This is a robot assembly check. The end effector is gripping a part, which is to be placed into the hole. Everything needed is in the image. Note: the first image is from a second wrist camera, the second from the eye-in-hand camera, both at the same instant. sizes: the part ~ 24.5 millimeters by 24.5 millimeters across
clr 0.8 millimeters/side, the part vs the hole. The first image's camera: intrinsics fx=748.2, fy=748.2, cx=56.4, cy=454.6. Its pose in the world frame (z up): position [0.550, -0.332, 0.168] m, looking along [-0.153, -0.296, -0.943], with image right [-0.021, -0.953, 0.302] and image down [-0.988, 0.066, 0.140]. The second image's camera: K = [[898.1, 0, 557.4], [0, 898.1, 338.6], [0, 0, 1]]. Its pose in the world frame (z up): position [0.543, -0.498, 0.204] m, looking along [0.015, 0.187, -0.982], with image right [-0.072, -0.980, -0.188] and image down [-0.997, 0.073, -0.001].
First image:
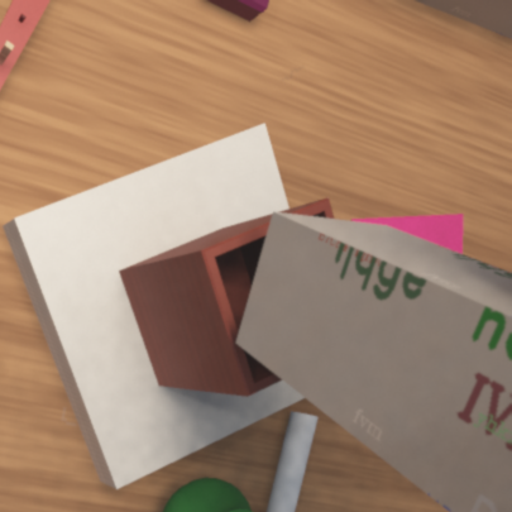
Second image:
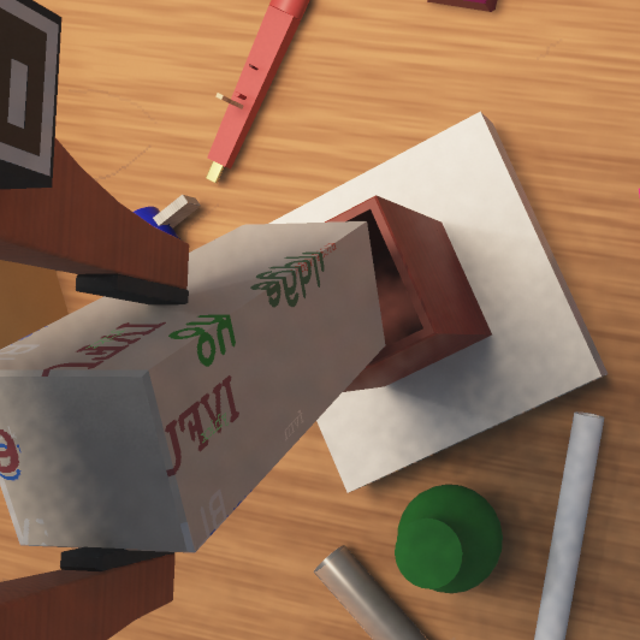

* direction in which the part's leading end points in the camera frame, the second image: [0.17, -0.37, 0.92]
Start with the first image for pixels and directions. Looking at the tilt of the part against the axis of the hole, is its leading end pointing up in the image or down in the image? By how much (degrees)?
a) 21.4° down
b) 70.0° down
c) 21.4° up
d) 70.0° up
c
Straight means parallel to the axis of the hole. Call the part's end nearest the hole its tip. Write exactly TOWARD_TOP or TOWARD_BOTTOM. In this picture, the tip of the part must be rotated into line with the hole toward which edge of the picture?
TOWARD_BOTTOM
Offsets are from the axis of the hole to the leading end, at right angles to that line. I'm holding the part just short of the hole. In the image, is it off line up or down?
up
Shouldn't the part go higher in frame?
No
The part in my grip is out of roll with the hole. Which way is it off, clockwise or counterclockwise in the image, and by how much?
Clockwise, by 24.7°.
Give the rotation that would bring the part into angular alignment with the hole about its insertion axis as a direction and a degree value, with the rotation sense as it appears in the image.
anticlockwise 24.7 deg
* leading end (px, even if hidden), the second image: (316, 284)
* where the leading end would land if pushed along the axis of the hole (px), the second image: (334, 287)
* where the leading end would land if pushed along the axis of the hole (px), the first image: (284, 286)
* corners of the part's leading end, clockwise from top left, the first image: (273, 214), (380, 227), (339, 344), (237, 339)
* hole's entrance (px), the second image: (340, 296)
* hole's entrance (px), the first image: (289, 297)
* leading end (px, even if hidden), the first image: (308, 283)
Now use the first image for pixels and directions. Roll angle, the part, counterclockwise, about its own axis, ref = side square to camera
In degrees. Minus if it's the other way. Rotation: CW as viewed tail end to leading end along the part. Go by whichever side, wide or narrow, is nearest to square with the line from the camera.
+19.0
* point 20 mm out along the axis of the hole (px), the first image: (357, 290)
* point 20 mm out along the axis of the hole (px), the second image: (292, 291)
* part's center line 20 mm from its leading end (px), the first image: (374, 320)
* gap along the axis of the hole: 7.7 mm
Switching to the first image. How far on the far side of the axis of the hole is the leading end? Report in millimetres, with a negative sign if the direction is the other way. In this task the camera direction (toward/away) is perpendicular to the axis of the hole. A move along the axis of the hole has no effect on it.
-1.0
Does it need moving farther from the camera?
Yes.
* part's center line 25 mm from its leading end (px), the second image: (254, 331)
